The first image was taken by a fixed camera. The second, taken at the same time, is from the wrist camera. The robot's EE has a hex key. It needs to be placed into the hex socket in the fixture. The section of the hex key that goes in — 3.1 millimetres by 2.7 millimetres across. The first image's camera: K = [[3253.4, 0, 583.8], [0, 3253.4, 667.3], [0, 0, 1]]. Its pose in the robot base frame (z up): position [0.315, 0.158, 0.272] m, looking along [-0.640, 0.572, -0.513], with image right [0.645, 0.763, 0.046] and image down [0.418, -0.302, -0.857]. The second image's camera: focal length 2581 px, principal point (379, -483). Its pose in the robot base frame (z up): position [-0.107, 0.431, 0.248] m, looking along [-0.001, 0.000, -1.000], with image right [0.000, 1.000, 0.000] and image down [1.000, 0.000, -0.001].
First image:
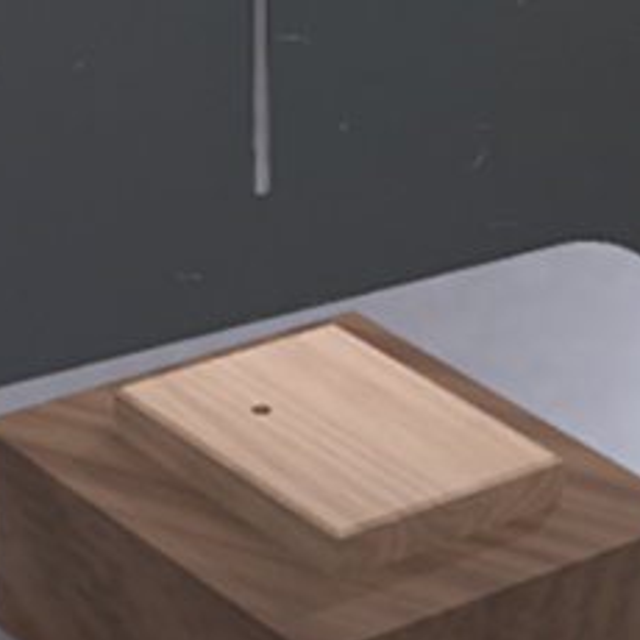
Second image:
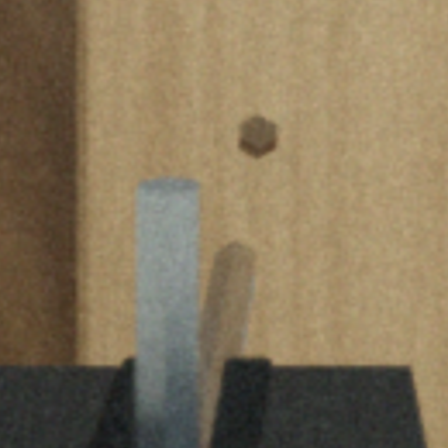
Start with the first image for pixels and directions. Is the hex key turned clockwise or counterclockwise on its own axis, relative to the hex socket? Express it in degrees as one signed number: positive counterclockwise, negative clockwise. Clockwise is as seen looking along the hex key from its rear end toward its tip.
0
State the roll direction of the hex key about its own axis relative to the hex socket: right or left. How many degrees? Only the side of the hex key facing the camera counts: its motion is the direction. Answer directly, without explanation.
0°
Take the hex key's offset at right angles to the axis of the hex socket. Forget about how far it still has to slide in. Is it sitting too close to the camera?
No
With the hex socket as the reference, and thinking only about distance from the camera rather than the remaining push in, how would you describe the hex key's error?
Further from the camera than the target
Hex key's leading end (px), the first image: (259, 190)
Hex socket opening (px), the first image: (261, 410)
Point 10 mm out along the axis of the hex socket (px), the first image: (260, 351)
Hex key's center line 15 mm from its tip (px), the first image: (259, 95)
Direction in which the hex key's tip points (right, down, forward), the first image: [-0.05, 0.86, 0.51]
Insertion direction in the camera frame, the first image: [-0.05, 0.86, 0.51]
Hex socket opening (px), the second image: (257, 136)
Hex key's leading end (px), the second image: (236, 262)
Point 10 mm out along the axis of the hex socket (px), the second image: (251, 168)
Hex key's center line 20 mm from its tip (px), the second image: (217, 363)
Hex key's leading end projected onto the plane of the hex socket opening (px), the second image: (261, 130)
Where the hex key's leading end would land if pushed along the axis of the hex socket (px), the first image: (261, 408)
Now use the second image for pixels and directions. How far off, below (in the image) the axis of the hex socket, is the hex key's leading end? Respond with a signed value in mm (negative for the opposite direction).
0
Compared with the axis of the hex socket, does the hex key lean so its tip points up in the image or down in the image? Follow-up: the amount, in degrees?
0°
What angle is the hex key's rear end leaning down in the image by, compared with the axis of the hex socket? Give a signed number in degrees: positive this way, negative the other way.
0
